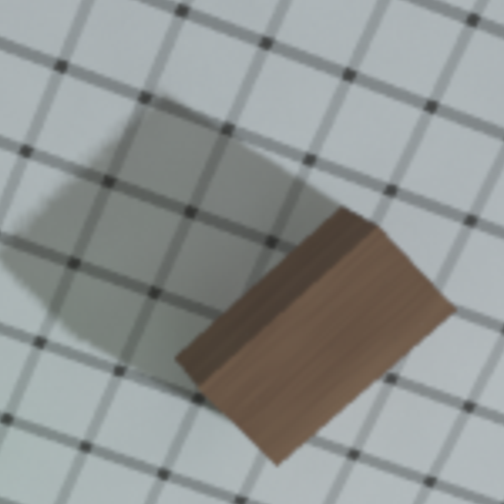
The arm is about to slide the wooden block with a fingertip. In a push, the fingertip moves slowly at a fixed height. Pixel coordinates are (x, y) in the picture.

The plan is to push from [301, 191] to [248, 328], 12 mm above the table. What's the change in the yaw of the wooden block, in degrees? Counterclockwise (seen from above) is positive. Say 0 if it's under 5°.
13

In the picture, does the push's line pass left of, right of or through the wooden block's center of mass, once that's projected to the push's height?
Left of it

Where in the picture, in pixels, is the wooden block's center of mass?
[310, 335]
